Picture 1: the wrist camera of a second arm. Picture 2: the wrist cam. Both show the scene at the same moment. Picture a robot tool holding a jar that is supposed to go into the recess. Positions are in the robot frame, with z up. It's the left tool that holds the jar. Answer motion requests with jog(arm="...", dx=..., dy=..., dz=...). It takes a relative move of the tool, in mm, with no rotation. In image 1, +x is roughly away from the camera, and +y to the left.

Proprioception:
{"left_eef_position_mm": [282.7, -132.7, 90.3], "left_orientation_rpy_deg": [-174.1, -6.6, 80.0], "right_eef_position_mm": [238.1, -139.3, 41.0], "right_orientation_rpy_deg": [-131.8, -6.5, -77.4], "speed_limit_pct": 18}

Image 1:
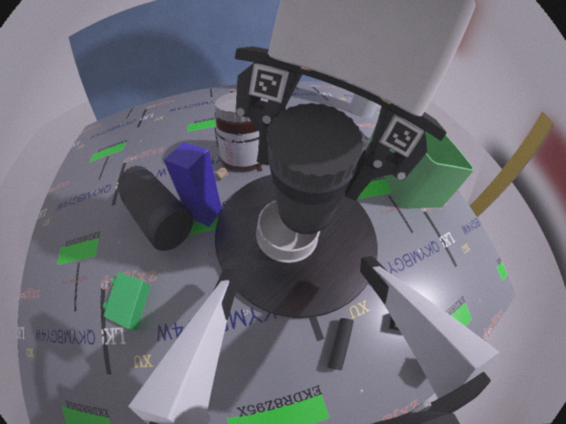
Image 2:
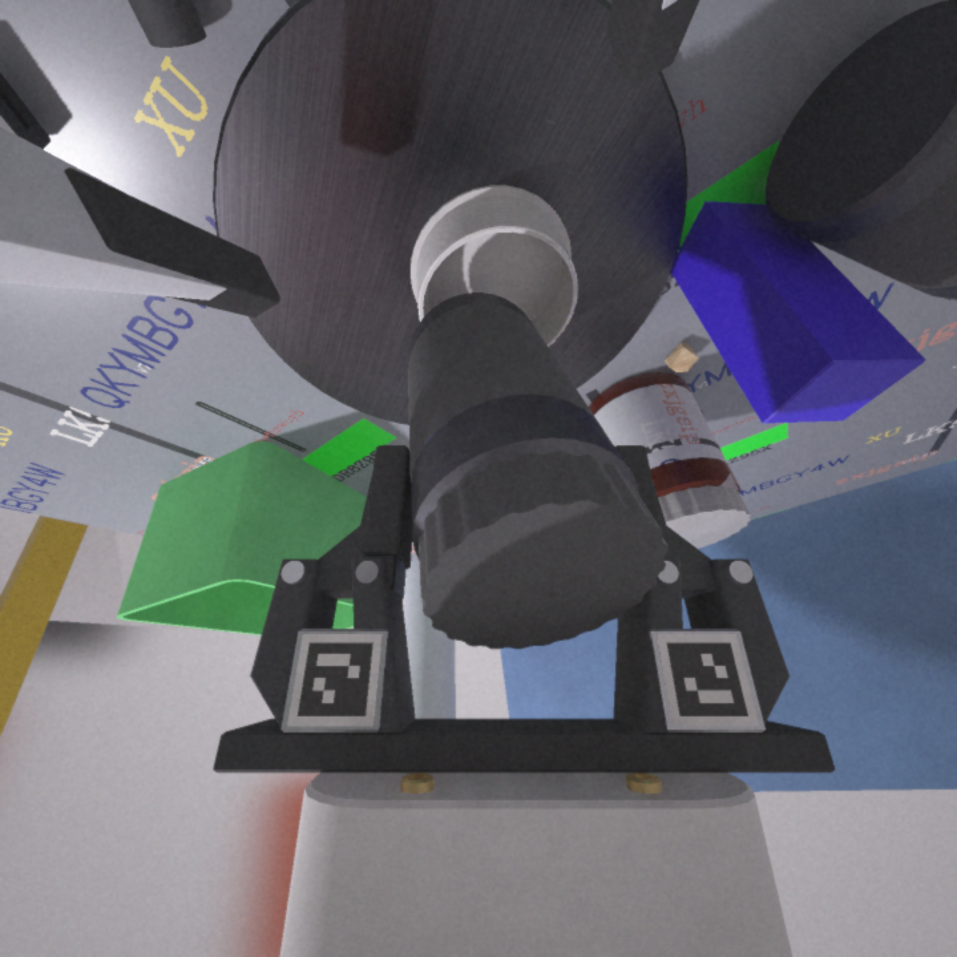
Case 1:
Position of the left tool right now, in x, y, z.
[282.7, -132.7, 90.3]

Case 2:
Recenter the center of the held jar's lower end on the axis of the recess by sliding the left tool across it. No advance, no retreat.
jog(arm="left", dx=-11.5, dy=11.9, dz=0.0)

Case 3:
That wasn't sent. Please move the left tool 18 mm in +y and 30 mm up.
jog(arm="left", dx=0.0, dy=18.0, dz=30.0)
